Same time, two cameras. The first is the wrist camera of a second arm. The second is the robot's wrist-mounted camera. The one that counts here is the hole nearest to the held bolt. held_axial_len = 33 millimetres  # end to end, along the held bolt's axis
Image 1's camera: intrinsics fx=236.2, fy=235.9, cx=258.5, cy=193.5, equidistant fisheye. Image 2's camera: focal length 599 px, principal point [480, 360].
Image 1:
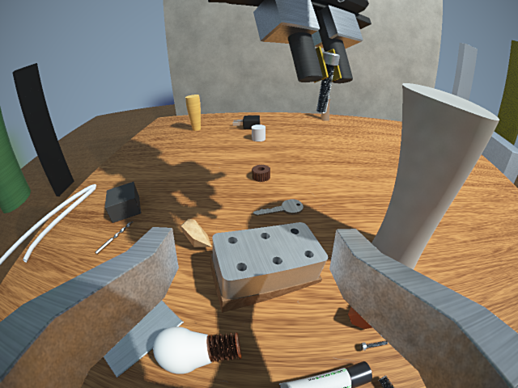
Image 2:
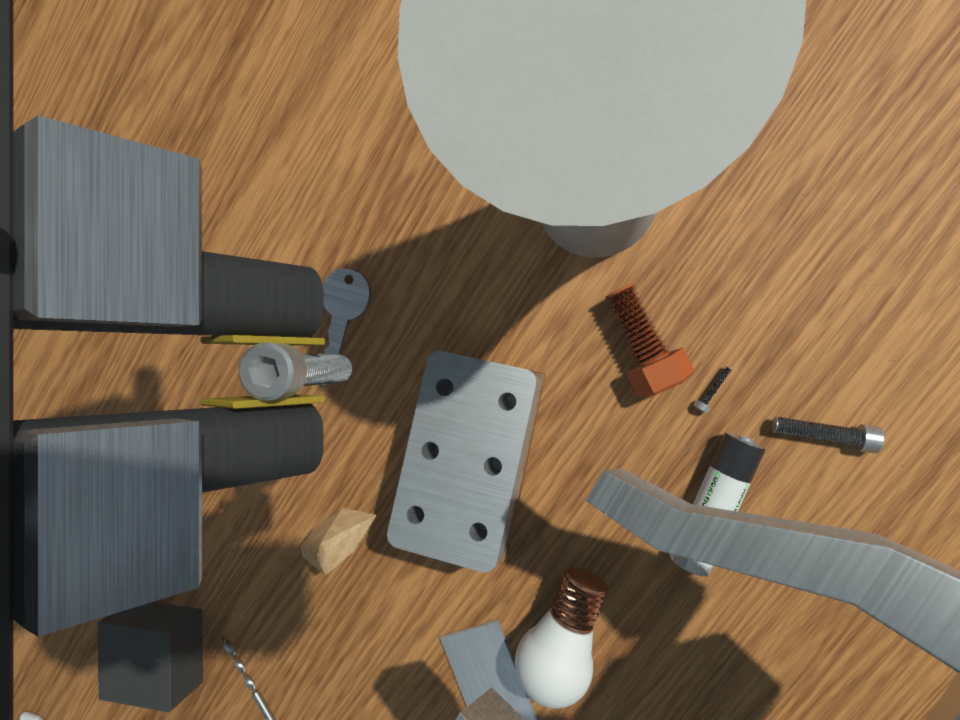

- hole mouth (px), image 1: [294, 231]
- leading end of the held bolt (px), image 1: [321, 111]
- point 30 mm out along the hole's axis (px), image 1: [304, 197]
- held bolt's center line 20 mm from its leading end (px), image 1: [327, 77]
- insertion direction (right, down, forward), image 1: [-0.12, 0.83, 0.55]
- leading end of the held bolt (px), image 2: [339, 368]
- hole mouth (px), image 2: [444, 387]
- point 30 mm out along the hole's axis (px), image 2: [422, 382]
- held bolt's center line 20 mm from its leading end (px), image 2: [299, 370]
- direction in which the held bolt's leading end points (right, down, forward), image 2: [0.12, 0.00, 0.99]
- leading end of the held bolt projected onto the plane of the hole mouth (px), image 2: [435, 386]
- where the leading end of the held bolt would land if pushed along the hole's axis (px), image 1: [292, 228]
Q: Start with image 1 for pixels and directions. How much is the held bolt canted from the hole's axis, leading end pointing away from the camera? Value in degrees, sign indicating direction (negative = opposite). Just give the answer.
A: +5.6
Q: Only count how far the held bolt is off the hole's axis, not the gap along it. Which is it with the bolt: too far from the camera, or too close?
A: Too far from the camera, 2.3 mm.
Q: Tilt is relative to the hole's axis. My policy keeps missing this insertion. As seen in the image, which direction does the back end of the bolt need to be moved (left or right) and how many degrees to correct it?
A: Right, 1.5 degrees
